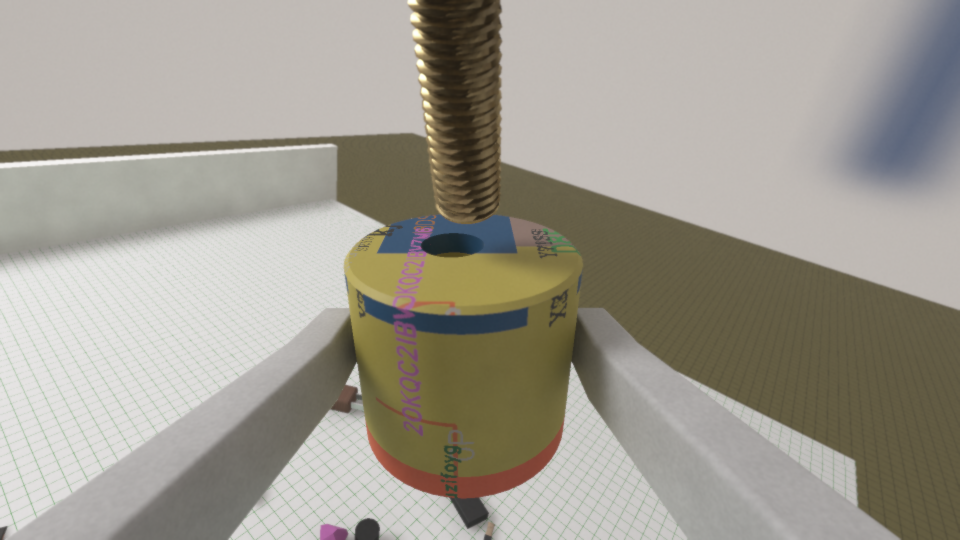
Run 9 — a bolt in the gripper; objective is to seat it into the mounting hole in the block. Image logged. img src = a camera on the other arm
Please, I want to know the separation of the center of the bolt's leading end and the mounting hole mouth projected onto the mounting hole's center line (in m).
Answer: 0.012 m

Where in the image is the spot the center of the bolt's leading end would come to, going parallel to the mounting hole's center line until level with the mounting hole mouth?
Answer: [468, 249]

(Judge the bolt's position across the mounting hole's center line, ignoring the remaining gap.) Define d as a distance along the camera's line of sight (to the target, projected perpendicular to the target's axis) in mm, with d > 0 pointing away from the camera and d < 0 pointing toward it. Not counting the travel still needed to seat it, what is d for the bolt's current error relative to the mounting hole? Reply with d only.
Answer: -3

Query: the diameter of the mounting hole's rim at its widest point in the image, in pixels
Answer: 63 px

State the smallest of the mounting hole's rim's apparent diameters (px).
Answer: 24 px

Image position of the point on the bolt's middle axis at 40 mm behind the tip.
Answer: [456, 26]

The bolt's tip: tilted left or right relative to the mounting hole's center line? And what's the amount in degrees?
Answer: Right, 3°

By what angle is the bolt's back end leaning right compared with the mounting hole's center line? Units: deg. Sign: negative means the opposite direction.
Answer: -3

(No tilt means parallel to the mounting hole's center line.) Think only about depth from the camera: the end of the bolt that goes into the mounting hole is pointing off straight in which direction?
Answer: Away from the camera

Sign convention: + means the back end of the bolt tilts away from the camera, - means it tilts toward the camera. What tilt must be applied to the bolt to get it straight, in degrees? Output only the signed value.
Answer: +23

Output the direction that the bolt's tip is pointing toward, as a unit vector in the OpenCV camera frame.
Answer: [0.04, 0.65, 0.76]

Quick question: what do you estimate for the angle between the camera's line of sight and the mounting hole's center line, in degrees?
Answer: 68°

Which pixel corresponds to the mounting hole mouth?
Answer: [452, 244]
